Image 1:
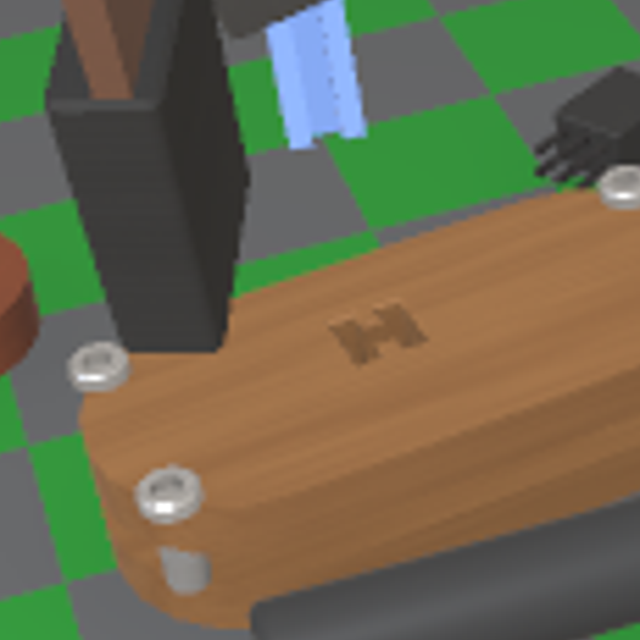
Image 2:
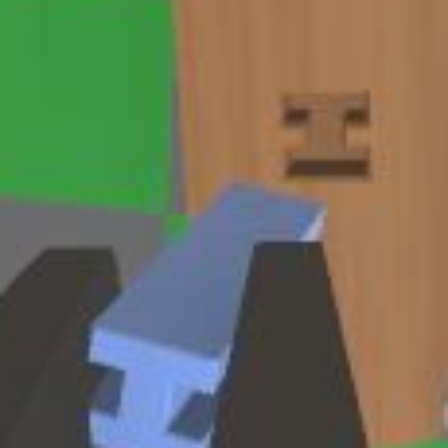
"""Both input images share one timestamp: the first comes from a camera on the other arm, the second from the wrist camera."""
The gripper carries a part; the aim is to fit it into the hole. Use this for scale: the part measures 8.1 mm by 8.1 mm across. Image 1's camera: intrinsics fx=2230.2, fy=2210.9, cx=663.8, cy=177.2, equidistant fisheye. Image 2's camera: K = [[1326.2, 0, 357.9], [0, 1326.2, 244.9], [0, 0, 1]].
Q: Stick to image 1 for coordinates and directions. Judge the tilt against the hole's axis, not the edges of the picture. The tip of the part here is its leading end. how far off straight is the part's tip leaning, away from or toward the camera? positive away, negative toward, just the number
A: -7°
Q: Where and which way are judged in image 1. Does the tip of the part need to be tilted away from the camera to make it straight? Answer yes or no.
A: yes
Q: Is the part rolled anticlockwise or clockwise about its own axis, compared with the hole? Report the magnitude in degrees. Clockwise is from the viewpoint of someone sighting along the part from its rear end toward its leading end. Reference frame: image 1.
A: Clockwise, 14°
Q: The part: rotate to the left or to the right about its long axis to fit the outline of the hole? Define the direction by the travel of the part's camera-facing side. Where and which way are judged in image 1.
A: Right
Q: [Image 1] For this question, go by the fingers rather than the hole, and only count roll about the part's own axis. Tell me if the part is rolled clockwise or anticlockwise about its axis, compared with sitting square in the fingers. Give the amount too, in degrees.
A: Clockwise, 14°
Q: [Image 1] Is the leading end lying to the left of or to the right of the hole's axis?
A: Left
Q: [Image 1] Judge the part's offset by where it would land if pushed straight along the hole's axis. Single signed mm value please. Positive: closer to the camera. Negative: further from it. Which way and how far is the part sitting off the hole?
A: -1.7
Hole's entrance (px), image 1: (379, 330)
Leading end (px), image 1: (324, 128)
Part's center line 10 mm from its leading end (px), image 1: (308, 43)
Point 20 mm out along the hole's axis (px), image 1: (358, 184)
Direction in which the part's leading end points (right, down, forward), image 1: [0.10, 0.88, 0.47]
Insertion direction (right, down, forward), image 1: [0.04, 0.83, 0.56]
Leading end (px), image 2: (270, 236)
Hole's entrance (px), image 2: (324, 136)
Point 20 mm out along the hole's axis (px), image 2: (306, 190)
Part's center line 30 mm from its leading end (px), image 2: (158, 382)
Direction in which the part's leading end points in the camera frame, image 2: [0.18, -0.31, 0.93]
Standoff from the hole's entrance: 26.7 mm
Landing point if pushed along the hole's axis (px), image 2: (300, 157)
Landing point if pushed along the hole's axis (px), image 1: (353, 324)
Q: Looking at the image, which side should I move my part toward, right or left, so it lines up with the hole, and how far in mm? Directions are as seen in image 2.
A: Right, 2.4 mm
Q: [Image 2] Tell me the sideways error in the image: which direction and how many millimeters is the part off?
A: Left, 2.4 mm
